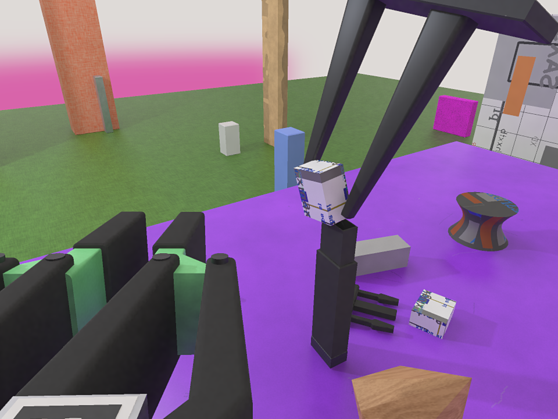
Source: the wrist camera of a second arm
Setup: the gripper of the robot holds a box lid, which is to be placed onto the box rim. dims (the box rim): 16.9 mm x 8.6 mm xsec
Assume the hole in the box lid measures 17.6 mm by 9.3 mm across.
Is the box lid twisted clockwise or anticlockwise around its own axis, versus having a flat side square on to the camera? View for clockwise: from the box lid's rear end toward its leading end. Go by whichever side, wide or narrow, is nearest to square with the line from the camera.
Anticlockwise
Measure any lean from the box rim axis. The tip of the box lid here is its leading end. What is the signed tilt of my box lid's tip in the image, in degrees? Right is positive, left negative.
15°
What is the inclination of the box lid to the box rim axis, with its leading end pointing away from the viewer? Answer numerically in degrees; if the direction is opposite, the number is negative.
-4
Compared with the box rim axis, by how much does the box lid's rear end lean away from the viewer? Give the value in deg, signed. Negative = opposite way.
4
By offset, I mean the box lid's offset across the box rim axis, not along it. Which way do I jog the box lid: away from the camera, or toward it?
away
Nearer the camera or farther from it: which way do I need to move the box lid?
Farther from it.
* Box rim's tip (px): [339, 221]
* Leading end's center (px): [327, 215]
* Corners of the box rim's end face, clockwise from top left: [322, 216], [336, 212], [358, 226], [343, 231]
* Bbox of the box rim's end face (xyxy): [322, 212, 358, 231]
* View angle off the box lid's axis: 67°
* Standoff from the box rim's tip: 4.5 mm
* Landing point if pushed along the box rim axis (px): [327, 224]
